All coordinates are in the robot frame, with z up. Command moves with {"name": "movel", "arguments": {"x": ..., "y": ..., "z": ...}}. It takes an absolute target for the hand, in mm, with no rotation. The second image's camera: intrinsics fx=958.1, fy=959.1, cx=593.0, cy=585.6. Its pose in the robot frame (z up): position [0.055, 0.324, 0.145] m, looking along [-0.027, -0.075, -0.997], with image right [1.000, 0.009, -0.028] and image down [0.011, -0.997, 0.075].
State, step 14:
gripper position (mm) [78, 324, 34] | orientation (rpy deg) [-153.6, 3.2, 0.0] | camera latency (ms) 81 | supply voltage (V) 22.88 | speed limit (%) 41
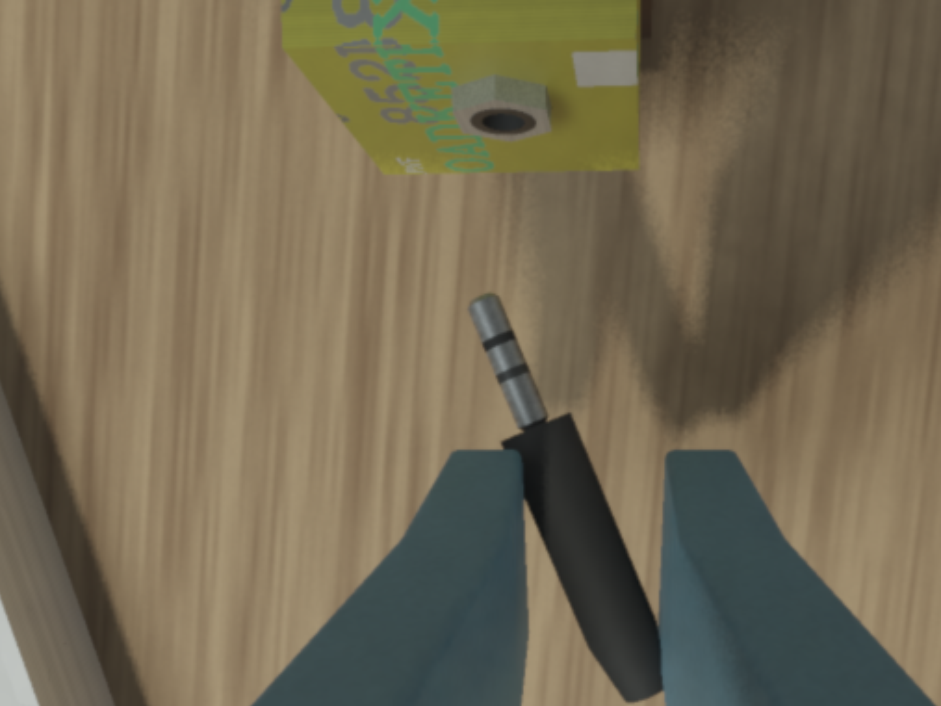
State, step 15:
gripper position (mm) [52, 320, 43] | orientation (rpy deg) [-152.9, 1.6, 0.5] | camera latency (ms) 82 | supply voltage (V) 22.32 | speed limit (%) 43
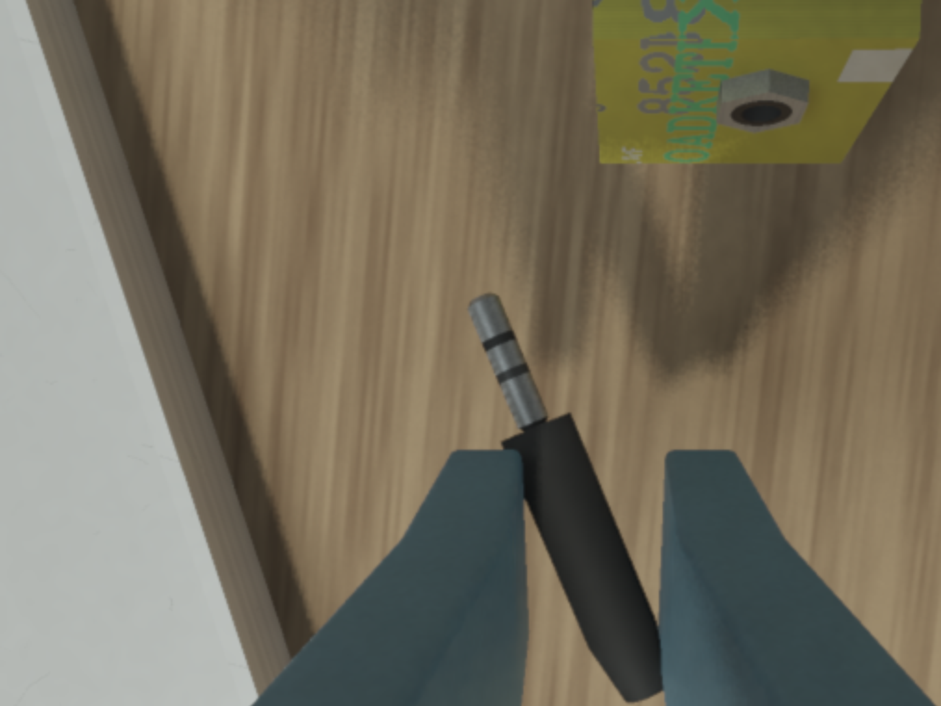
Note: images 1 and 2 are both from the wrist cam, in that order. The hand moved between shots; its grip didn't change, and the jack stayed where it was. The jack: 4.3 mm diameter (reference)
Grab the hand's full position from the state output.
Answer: [52, 320, 43]
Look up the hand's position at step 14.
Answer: [78, 324, 34]
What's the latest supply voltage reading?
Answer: 22.32 V
